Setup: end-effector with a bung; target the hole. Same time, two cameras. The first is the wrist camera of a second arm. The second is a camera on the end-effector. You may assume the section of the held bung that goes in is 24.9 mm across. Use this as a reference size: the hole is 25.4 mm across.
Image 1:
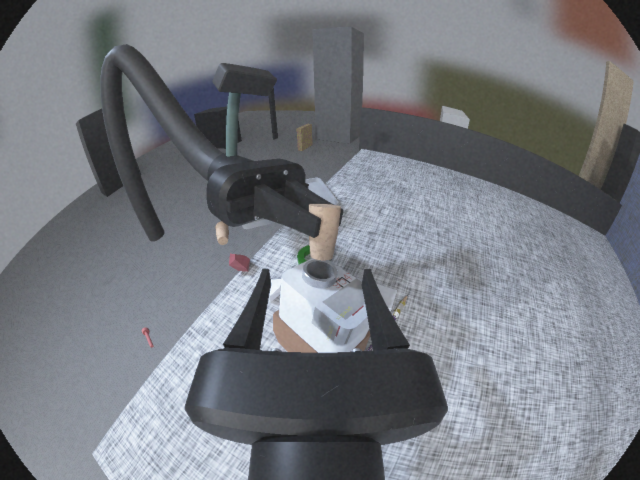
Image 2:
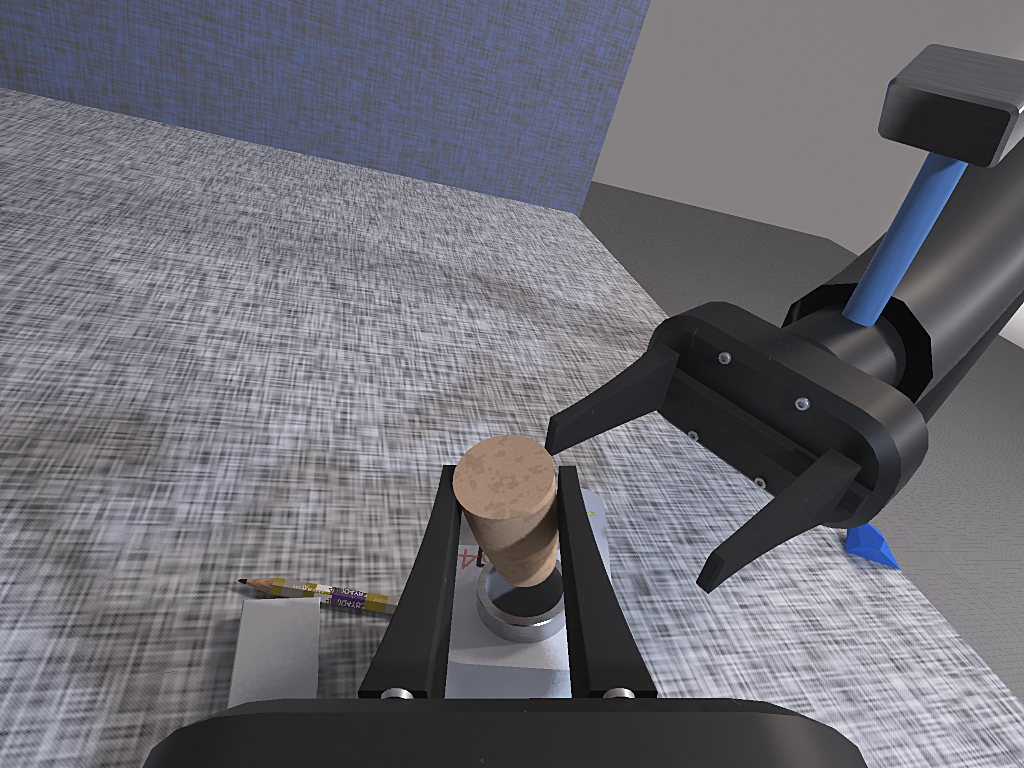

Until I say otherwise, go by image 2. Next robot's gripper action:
Swing the bung's back end 8° right and 15° to the far side, pivoting on its tip. Shift the bung 1.5 mm to the far side. Then slide it straight in.
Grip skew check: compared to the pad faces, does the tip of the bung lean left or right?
Right
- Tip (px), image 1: (321, 256)
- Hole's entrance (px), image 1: (320, 269)
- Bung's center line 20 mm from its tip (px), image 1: (323, 233)
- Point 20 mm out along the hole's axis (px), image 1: (324, 251)
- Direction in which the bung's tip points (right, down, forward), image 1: [-0.06, 0.97, 0.25]
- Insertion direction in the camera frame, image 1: [-0.16, 0.85, 0.50]
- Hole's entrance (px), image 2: (524, 584)
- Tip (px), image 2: (525, 557)
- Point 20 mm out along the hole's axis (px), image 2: (525, 539)
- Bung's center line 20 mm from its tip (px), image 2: (516, 523)
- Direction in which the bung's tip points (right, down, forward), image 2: [0.14, 0.69, 0.71]
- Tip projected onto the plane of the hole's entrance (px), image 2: (524, 587)
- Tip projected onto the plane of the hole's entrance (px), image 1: (319, 268)
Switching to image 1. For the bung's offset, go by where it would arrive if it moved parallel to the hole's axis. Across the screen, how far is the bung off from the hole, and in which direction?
1.3 mm to the left
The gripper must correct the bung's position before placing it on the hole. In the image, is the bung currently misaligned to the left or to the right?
To the left
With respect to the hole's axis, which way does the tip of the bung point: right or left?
Right
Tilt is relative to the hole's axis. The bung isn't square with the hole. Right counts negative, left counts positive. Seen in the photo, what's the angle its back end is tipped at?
7°
